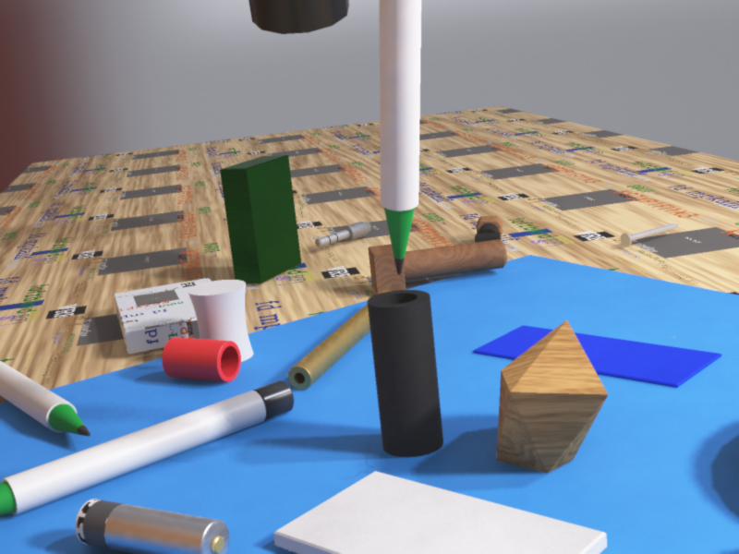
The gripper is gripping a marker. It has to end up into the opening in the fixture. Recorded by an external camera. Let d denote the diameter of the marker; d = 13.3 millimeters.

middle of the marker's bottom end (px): [399, 273]
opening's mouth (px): [398, 298]
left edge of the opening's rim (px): [379, 300]
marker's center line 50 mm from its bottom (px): [399, 145]
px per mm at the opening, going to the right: 2.8
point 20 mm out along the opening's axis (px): [393, 243]
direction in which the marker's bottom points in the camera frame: [0.01, 0.87, 0.50]
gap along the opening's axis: 7 mm
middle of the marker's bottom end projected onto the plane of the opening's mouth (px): [401, 292]
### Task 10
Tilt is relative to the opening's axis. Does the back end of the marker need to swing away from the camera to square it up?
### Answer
Yes
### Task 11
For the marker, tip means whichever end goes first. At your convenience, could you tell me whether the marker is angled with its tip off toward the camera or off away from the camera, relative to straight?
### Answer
Away
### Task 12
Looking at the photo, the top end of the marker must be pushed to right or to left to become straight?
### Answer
left
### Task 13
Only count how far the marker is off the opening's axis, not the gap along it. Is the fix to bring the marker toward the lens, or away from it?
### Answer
Toward the lens, 7 mm.
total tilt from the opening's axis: 16 degrees
